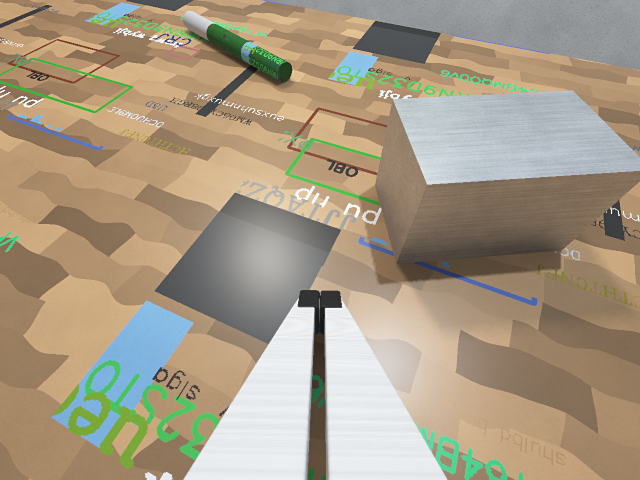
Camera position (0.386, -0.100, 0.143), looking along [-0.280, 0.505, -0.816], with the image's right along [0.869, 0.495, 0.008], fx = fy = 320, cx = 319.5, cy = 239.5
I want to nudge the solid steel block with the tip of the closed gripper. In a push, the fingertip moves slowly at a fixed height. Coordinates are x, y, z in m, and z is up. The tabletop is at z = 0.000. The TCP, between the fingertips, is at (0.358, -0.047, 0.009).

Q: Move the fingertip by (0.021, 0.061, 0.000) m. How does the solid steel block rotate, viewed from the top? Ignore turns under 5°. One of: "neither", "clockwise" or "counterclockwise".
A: neither
